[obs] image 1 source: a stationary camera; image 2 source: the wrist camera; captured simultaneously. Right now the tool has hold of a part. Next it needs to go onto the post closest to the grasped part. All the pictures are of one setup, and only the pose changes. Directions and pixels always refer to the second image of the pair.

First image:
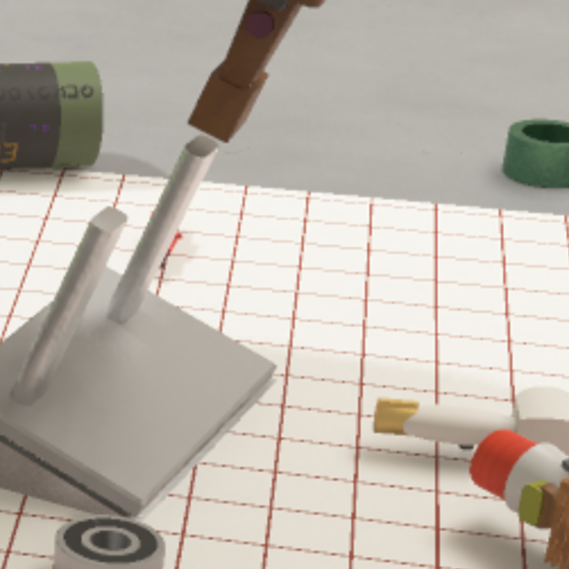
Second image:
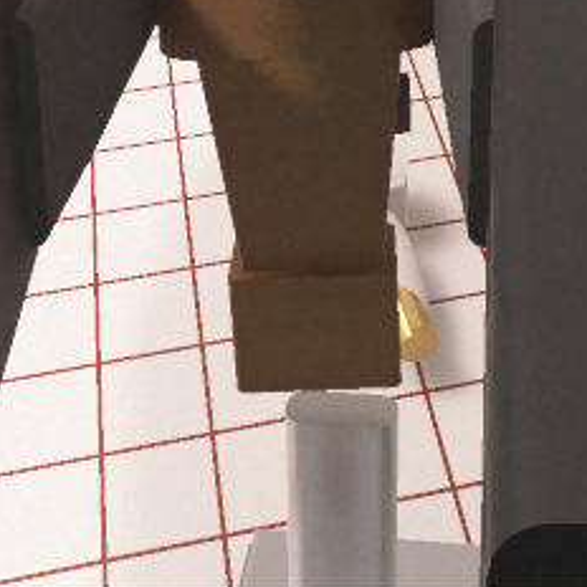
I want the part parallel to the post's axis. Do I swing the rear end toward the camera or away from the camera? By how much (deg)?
0°
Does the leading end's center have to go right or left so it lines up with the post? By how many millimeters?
Right, 2.3 mm
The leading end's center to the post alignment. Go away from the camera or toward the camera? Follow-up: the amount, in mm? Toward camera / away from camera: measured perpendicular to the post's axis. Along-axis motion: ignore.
Toward, 0.4 mm

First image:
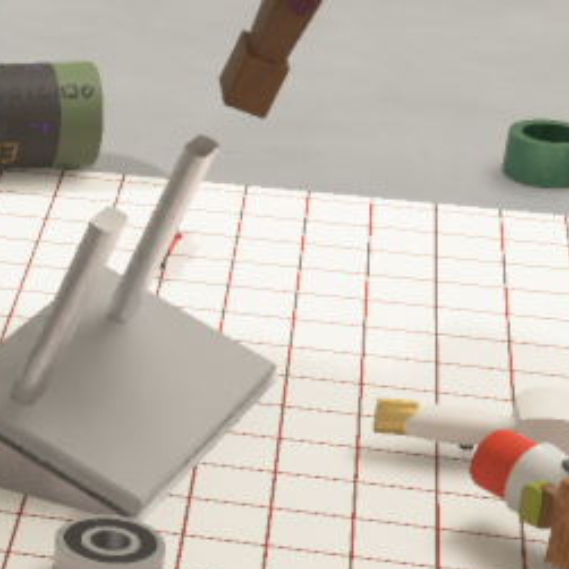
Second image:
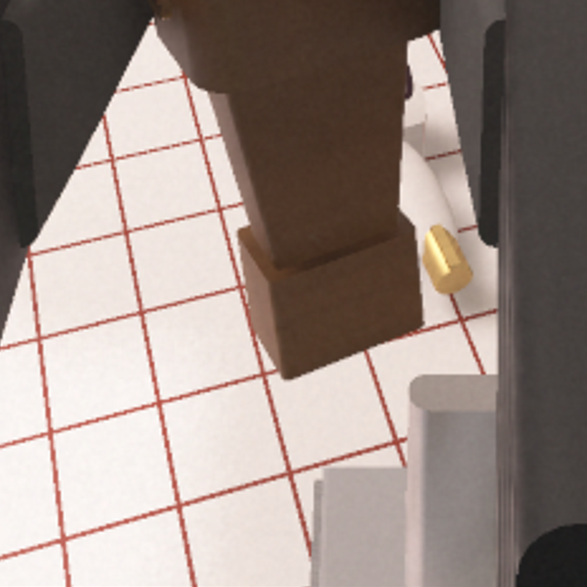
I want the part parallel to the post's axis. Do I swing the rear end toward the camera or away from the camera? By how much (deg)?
Away, 1°
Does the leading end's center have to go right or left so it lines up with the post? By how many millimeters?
Right, 14.8 mm
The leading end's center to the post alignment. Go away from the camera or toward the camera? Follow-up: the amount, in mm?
0.0 mm

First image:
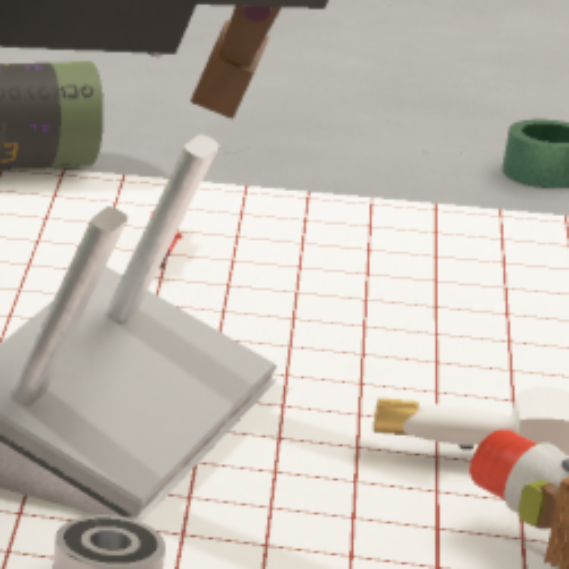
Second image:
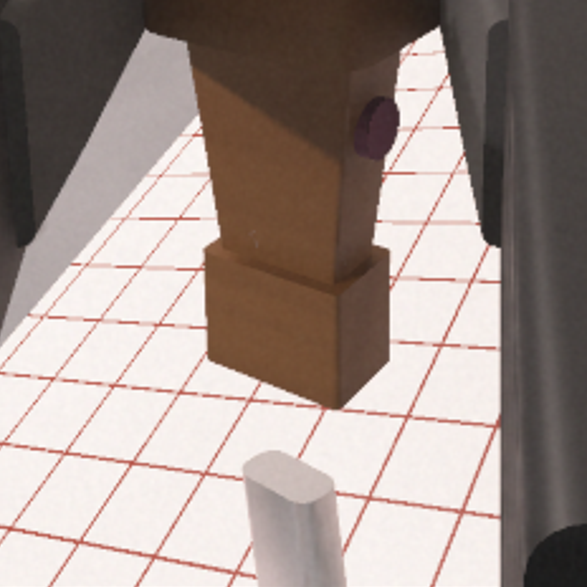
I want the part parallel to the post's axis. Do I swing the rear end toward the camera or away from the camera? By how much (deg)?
Away, 7°
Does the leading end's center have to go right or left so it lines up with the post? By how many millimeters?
Left, 2.9 mm
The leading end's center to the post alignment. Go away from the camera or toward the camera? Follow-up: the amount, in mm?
Away, 4.9 mm

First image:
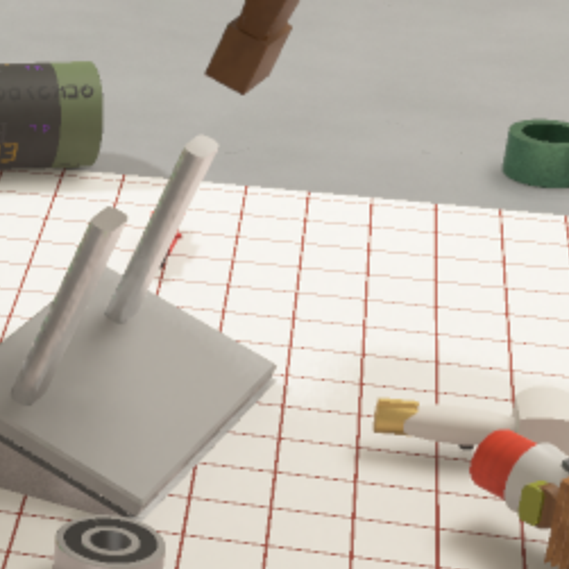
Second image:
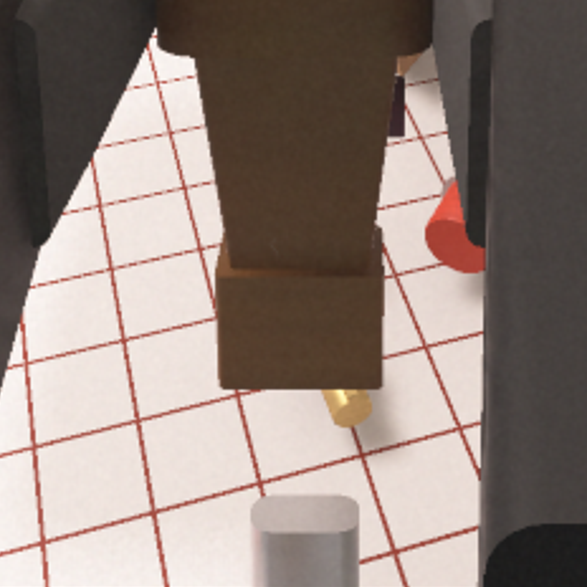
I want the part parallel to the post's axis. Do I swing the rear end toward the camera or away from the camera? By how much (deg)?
0°
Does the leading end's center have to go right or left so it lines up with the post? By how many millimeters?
0.0 mm
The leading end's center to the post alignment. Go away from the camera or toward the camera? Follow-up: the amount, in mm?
0.0 mm
